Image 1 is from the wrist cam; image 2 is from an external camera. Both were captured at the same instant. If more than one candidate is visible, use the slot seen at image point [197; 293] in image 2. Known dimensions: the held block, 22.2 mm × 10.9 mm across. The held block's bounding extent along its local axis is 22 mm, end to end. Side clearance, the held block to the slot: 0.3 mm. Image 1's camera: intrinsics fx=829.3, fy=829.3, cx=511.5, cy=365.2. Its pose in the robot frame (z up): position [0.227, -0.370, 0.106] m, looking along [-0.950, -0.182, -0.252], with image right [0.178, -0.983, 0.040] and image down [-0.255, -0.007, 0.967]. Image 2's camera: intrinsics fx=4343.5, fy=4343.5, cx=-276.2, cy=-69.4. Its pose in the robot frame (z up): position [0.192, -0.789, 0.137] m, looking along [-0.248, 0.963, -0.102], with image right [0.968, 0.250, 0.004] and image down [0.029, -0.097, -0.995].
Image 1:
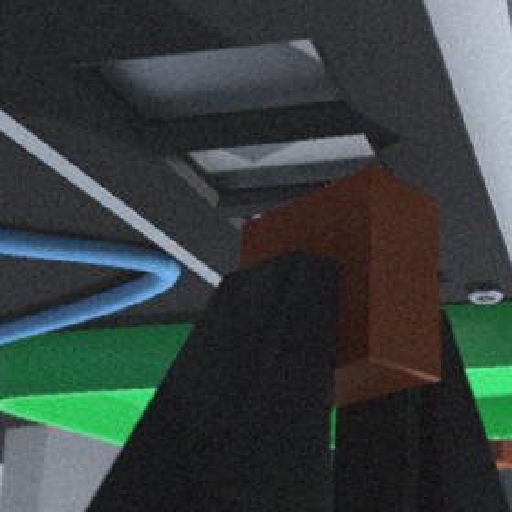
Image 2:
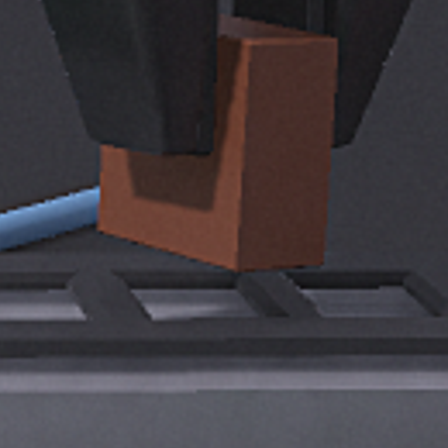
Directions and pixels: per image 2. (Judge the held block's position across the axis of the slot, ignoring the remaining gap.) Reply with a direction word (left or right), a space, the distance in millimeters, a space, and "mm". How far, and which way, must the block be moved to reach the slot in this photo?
left 1.0 mm

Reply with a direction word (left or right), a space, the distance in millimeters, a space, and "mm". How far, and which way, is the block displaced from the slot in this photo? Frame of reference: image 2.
right 1.0 mm

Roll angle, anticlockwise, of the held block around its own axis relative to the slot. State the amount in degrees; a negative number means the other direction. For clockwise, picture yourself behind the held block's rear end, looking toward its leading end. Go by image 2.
29

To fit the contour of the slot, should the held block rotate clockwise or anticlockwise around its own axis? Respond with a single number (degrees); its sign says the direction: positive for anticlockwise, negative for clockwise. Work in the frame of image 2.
-29

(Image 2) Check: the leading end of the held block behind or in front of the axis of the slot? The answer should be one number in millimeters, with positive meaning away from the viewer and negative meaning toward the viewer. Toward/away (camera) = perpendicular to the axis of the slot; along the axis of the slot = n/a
-6.6

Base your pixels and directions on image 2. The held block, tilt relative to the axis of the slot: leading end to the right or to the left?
left

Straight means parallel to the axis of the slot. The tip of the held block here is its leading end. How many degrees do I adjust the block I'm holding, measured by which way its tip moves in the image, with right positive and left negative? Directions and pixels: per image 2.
3°
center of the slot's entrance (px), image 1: (286, 173)
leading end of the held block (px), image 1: (338, 210)
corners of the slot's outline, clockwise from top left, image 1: (174, 159), (363, 140), (389, 186), (219, 202)
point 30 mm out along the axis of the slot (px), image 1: (279, 413)
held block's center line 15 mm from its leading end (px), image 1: (335, 328)
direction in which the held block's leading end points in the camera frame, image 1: [-0.04, -0.95, 0.30]
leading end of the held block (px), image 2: (208, 249)
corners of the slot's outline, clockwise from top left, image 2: (124, 273), (235, 272), (274, 314), (157, 315)
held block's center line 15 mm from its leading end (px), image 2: (218, 99)
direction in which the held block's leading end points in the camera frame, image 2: [-0.05, 0.99, 0.10]
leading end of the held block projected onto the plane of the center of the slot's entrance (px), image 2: (207, 306)
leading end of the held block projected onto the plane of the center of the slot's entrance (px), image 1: (339, 168)

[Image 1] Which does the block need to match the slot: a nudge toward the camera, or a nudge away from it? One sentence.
It needs a nudge away from the camera.

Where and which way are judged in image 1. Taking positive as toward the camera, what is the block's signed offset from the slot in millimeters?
+2.3 mm

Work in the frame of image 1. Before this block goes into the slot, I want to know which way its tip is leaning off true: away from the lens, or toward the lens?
Away from the lens
